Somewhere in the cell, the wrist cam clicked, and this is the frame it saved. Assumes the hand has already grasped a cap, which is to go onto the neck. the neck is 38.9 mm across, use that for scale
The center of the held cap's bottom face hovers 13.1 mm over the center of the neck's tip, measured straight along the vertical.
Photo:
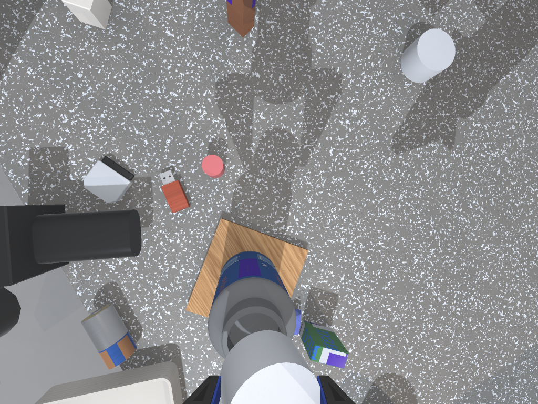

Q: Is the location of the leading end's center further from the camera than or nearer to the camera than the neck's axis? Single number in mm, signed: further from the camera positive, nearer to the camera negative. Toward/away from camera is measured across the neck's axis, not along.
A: +9.1
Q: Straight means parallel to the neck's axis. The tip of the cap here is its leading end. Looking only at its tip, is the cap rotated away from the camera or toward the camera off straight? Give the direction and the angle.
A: Toward the camera, 2°
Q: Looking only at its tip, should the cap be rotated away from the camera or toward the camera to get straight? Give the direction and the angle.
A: Away from the camera, 2°
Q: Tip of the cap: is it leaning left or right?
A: Left.
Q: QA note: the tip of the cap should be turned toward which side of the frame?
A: Right
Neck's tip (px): [254, 339]
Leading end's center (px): [261, 370]
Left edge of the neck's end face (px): [222, 345]
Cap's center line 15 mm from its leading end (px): [269, 393]
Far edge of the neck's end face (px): [258, 370]
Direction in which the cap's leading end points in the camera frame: [-0.29, -0.03, 0.96]
